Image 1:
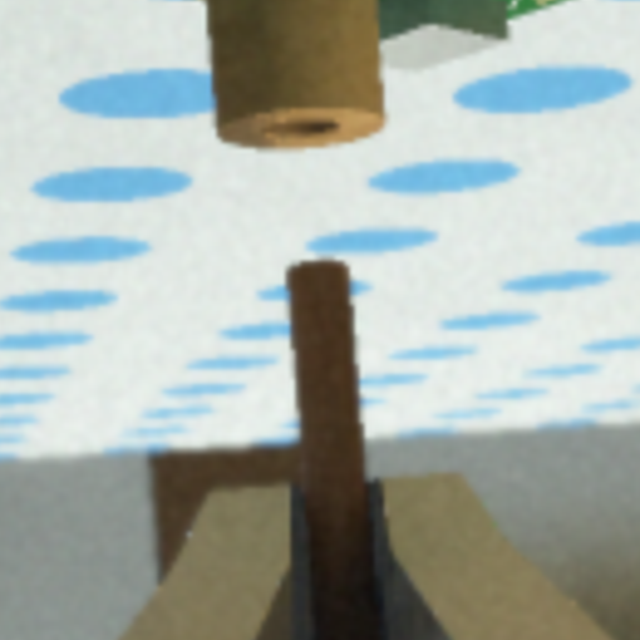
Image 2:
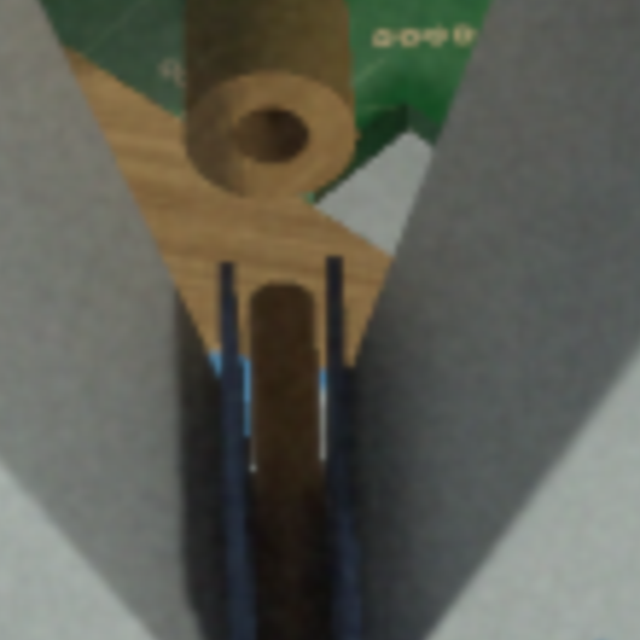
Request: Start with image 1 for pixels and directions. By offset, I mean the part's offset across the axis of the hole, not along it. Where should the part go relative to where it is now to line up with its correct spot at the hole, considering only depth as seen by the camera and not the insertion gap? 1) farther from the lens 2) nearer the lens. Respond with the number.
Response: 2
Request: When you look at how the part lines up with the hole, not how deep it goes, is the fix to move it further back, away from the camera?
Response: No
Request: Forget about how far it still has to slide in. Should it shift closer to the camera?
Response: Yes
